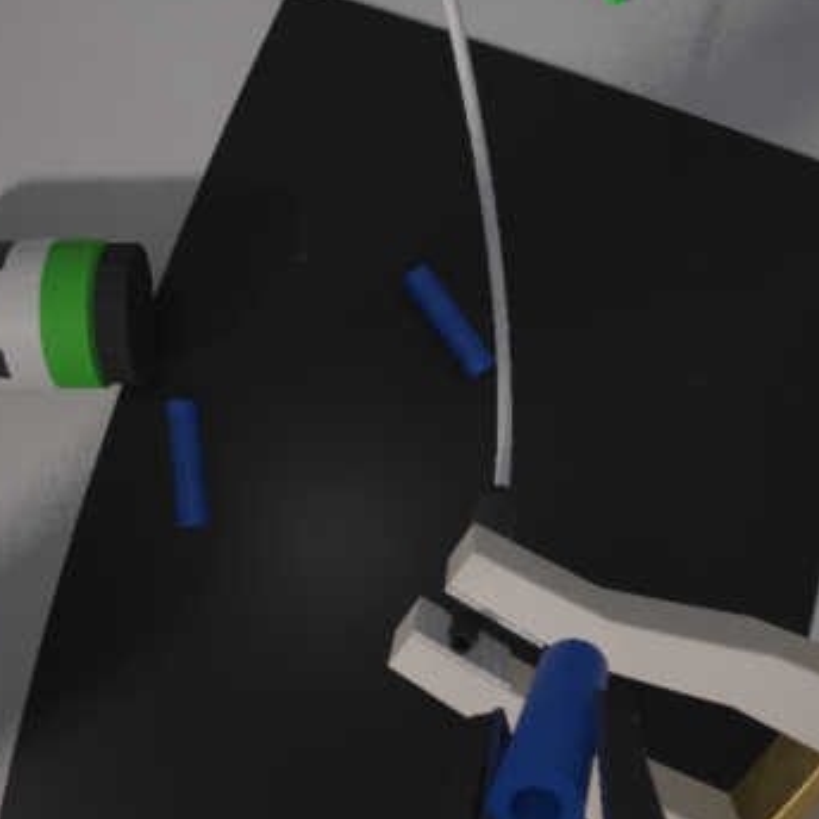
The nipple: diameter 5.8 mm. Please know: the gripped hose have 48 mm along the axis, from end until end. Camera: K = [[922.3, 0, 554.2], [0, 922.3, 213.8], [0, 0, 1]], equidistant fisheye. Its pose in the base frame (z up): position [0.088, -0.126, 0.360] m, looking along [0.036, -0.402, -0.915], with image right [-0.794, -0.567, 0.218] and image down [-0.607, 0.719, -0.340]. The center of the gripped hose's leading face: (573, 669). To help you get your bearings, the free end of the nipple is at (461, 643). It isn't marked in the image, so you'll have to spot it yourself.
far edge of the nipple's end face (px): (459, 654)
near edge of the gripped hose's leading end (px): (578, 638)
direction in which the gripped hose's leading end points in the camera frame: [0.11, 0.12, 0.99]
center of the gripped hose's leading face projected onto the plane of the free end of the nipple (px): (572, 640)
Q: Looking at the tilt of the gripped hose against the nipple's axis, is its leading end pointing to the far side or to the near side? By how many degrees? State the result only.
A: far side, 4°
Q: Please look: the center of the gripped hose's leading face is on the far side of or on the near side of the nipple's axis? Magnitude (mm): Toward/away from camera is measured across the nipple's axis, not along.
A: near side, 3 mm
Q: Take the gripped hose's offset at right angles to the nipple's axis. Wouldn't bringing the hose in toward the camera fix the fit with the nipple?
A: No
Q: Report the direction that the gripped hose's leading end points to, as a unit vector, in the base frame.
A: [-0.12, -0.37, -0.92]
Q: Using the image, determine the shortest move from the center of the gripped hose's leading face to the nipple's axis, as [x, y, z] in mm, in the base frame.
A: [15.2, 11.8, -4.8]
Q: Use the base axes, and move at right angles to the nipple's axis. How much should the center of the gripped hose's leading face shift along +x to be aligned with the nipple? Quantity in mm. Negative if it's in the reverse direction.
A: 15
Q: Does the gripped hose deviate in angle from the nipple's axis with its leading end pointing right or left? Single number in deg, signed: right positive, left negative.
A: 6
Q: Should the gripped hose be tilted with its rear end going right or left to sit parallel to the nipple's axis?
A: right
